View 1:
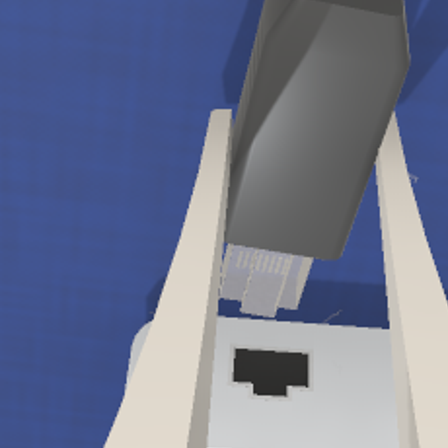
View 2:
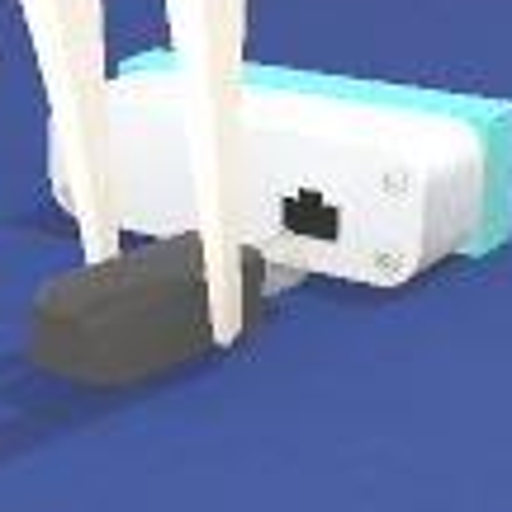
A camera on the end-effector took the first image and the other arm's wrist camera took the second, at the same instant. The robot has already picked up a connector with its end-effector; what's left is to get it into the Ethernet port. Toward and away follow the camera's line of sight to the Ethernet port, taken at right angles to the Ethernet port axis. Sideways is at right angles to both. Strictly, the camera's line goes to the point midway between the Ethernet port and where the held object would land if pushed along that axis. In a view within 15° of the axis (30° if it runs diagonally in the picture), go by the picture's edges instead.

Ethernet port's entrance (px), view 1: [271, 367]
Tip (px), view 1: [258, 288]
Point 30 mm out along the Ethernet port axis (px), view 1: [288, 231]
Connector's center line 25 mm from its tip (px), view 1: [294, 167]
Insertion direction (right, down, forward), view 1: [-0.10, 0.74, 0.66]
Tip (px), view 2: [279, 255]
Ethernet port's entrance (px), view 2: [309, 219]
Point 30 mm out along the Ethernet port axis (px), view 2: [221, 265]
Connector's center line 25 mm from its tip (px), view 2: [186, 292]
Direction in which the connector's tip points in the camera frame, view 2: [0.70, -0.28, 0.66]
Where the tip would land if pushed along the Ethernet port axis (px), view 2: [325, 230]
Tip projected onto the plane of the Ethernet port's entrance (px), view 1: [251, 358]
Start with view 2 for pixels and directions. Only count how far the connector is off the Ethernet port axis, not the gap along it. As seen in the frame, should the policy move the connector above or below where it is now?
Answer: Above
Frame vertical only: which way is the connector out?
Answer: Toward the bottom
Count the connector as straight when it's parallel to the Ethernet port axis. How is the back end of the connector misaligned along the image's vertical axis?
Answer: Tilted up
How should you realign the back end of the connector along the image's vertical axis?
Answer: Tilt it down
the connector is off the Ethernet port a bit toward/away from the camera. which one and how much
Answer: toward, 2 mm
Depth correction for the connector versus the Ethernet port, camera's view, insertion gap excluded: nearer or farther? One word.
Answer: farther
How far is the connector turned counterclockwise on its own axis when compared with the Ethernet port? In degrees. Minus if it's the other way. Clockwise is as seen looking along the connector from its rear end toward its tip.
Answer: 0
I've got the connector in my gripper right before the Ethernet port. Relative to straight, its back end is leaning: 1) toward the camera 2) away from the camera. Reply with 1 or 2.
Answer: 2
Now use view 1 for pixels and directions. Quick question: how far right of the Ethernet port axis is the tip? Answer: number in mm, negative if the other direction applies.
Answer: -3
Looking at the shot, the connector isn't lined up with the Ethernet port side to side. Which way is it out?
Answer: Left
